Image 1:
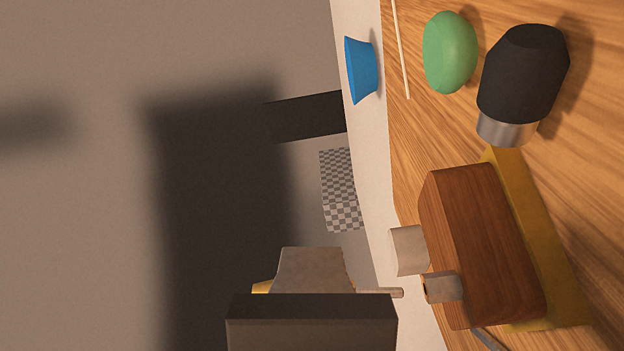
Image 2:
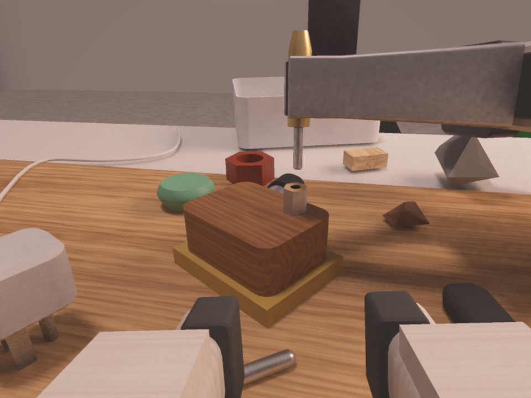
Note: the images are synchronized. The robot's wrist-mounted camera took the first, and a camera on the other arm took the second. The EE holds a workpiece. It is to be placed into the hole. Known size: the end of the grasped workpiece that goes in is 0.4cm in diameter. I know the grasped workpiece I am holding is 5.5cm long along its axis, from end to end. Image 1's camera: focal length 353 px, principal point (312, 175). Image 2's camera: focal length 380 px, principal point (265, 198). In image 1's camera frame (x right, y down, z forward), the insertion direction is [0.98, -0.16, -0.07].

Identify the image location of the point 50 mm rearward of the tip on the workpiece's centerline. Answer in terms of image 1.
(265, 292)
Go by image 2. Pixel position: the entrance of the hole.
(295, 187)
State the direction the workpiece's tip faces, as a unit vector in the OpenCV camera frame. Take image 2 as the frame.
[0.00, 0.97, 0.26]
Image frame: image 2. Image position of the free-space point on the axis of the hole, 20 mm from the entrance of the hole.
(296, 142)
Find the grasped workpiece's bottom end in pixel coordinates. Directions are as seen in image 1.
(402, 292)
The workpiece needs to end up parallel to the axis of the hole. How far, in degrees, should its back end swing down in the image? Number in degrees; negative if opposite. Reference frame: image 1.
7
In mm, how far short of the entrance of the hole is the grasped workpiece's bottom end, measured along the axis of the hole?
8.1 mm
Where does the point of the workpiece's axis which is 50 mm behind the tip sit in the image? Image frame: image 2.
(300, 44)
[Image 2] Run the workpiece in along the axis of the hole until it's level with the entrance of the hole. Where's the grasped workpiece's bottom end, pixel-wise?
(297, 186)
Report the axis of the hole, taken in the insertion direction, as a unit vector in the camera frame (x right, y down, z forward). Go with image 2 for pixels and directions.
[0.02, 0.91, 0.42]
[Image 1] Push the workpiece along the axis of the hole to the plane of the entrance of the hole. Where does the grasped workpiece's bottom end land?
(425, 289)
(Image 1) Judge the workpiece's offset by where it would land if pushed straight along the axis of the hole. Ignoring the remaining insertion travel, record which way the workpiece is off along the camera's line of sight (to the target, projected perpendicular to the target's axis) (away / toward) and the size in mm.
Toward, 0.9 mm
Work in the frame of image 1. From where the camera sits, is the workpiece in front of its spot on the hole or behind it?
in front
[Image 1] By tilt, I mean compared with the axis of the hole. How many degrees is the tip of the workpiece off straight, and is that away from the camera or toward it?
7°, away from the camera
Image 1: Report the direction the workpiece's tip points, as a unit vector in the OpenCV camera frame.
[1.00, 0.00, 0.00]
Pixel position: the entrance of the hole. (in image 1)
(424, 288)
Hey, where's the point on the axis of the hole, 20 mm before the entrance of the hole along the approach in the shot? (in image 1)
(370, 296)
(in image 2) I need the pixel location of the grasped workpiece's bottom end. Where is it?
(297, 169)
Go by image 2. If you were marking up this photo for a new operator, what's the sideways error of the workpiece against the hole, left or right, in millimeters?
Right, 0.8 mm
